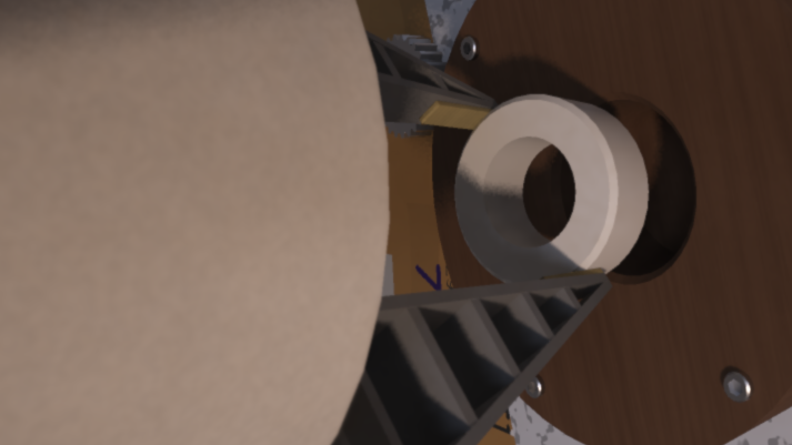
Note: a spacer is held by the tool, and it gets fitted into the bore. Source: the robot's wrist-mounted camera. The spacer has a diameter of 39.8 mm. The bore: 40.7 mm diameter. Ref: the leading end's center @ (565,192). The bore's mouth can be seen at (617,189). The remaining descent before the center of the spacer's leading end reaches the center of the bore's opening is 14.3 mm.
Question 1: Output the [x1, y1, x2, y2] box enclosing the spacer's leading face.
[491, 101, 648, 283]
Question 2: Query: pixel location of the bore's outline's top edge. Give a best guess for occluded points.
(604,101)
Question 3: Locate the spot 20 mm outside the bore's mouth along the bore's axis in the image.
(554,198)
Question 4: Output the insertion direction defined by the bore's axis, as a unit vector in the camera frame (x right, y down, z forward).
[0.71, -0.10, 0.70]
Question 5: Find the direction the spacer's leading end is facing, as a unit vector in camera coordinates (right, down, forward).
[0.52, 0.00, 0.85]
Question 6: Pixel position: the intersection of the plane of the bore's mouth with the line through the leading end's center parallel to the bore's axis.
(609,186)
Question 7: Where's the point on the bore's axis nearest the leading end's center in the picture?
(573,195)
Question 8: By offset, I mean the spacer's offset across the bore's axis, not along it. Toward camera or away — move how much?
2.3 mm toward the camera.
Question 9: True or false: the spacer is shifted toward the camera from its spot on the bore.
False
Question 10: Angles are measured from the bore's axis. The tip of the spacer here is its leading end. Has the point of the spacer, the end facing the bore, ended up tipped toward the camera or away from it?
Away from it
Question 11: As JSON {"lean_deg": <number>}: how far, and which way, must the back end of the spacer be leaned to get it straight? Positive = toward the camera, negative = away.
{"lean_deg": -15}
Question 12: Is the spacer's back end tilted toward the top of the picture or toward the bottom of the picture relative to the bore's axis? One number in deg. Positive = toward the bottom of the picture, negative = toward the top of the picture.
-4
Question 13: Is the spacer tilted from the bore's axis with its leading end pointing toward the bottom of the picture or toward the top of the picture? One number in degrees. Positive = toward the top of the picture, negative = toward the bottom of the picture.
-4
